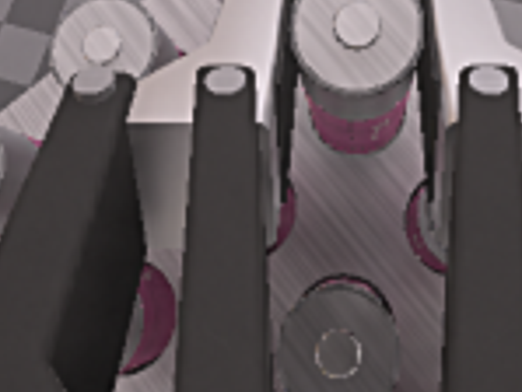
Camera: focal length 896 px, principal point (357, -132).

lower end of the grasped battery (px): (357, 106)
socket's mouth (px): (357, 107)
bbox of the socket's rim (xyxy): [308, 58, 405, 158]
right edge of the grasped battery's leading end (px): (403, 106)
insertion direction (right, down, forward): [0.00, 0.41, 0.91]
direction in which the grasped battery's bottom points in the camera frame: [0.00, 0.41, 0.91]
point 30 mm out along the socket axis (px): (357, 80)
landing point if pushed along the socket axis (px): (357, 115)
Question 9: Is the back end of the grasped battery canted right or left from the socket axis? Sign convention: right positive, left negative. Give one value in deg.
0
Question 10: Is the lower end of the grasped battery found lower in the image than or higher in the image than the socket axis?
lower
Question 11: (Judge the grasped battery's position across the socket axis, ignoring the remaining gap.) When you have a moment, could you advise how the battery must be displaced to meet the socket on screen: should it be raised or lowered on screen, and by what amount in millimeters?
Raised, 1.7 mm
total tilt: 0°
